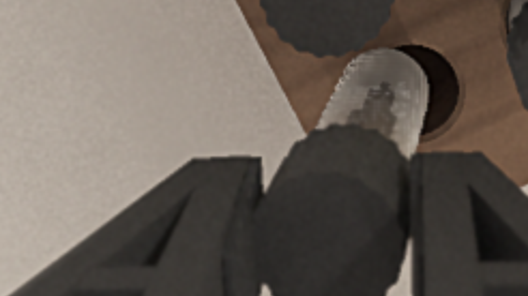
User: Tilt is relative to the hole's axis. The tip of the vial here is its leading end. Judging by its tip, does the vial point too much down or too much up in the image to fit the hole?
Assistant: up
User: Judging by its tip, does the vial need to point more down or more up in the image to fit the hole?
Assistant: down
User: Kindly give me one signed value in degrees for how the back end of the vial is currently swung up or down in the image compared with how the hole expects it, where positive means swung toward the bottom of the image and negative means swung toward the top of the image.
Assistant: +2°
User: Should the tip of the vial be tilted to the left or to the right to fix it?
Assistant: The tip should be tilted to the left.
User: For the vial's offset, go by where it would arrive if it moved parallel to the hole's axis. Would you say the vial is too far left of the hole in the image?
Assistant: Yes
